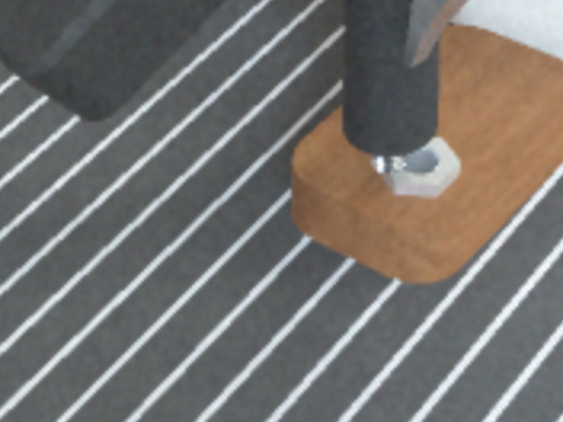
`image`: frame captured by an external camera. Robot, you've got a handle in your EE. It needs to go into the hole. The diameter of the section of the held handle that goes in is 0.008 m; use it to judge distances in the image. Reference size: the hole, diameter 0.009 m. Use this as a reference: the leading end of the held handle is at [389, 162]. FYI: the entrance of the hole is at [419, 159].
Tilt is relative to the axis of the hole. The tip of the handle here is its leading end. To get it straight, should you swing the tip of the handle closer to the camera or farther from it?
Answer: closer
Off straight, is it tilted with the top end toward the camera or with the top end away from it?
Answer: Top toward
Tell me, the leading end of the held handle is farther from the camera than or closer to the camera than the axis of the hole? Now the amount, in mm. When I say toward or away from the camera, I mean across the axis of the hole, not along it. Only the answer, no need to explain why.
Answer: Closer, 2.8 mm
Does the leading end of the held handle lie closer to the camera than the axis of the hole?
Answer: Yes
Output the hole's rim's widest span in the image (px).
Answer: 39 px
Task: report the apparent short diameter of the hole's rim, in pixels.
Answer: 25 px
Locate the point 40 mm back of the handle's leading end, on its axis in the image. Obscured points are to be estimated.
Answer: [392, 22]
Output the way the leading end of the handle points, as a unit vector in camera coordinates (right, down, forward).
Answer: [0.15, 0.60, 0.79]
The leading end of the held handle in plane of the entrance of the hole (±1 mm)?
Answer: Yes
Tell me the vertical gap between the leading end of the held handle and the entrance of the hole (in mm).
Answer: 0.9 mm
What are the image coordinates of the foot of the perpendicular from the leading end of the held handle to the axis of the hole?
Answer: [419, 156]
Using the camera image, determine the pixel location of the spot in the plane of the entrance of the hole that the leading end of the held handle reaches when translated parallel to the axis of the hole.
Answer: [388, 165]
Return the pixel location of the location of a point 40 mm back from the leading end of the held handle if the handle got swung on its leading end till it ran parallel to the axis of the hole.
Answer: [402, 17]
